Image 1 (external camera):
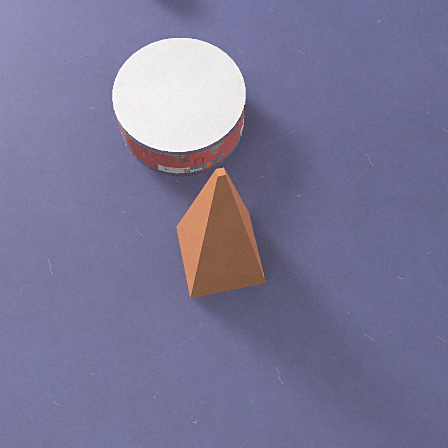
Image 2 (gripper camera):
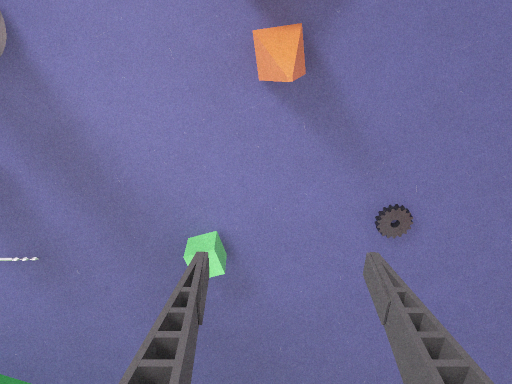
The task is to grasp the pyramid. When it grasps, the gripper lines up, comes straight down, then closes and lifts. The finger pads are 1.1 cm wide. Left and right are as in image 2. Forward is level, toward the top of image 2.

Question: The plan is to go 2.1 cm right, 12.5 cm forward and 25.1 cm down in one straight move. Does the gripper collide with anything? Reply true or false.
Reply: true

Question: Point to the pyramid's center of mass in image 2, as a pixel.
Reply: (281, 58)
